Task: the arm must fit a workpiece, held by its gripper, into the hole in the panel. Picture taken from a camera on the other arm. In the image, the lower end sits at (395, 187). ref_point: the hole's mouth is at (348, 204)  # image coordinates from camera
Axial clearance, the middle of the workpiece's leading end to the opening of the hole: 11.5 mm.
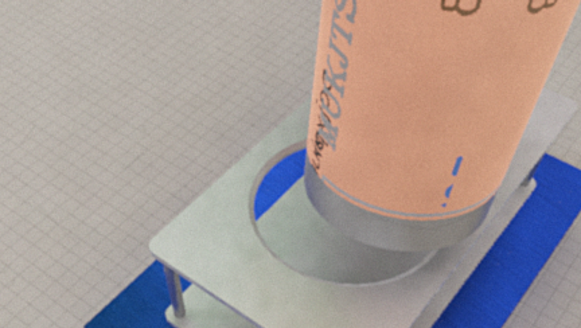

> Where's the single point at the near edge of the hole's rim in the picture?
(330, 279)

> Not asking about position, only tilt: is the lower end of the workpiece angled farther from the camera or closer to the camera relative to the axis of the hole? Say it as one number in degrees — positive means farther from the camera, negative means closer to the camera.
-5

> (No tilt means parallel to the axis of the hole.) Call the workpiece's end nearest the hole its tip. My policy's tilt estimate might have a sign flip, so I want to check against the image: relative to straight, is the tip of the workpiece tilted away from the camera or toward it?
The tip is tilted toward the camera.

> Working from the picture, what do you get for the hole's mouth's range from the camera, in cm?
23.8 cm

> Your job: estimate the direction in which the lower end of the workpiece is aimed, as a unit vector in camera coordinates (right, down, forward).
[-0.03, 0.59, 0.80]

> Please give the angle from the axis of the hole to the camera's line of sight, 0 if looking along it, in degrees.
42°

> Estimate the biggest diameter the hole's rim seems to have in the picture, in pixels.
190 px

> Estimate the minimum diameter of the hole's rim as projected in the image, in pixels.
142 px

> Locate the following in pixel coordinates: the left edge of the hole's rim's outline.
(256, 186)
